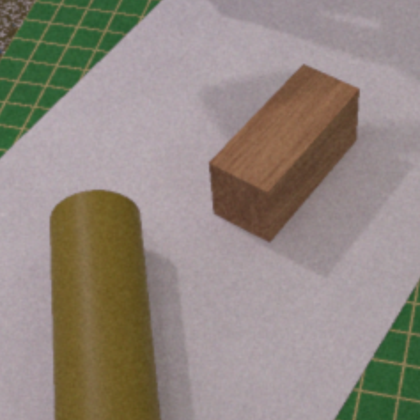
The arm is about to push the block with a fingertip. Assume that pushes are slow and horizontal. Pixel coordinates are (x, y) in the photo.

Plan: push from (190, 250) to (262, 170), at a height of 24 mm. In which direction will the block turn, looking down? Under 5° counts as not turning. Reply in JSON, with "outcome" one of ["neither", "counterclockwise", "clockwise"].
{"outcome": "neither"}
